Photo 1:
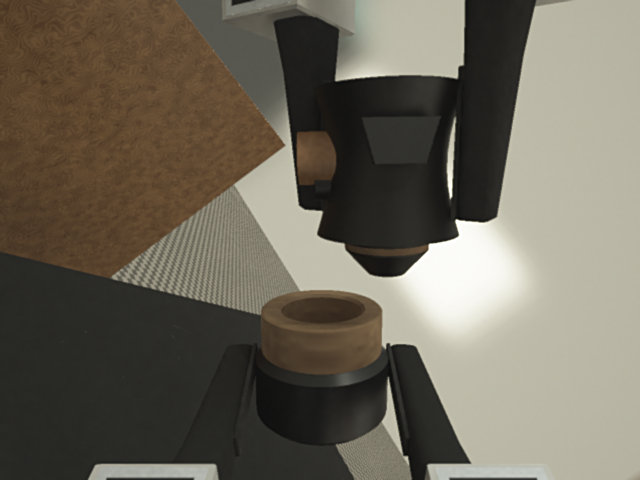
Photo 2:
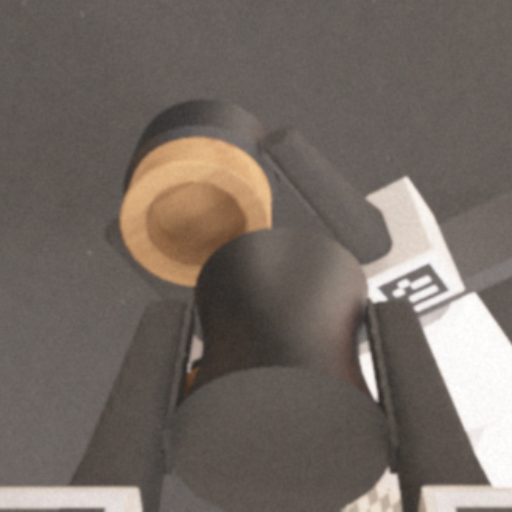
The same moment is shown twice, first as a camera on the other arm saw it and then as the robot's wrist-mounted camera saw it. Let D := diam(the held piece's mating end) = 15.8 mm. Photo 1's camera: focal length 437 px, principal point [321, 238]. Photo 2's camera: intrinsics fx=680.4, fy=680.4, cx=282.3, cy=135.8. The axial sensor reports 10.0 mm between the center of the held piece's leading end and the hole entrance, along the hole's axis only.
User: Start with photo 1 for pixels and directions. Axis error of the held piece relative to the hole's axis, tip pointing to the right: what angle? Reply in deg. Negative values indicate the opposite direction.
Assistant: 1
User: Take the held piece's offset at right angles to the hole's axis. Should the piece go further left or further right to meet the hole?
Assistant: left
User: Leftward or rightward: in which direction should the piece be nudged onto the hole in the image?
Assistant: Leftward
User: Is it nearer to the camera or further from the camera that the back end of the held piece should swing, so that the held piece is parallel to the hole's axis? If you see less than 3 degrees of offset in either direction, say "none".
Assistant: none
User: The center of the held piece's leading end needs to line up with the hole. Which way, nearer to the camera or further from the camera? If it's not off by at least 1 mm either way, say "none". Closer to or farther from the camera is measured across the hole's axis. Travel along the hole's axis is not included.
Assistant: Further
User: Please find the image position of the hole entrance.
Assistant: [321, 307]
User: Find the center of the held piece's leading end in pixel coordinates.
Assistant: [386, 272]
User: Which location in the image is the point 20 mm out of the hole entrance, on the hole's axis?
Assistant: [321, 214]
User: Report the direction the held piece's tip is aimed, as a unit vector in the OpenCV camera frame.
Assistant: [0.02, 0.98, 0.19]
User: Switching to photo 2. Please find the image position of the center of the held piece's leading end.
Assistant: [282, 266]
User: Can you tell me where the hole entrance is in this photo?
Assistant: [195, 227]
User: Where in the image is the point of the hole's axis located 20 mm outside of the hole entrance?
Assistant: [180, 305]
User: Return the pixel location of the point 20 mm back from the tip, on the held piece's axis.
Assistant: [280, 361]
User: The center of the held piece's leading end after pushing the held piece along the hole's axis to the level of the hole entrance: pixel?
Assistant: [282, 231]
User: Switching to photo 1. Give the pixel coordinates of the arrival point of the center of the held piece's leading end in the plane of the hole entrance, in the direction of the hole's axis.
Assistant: [384, 321]
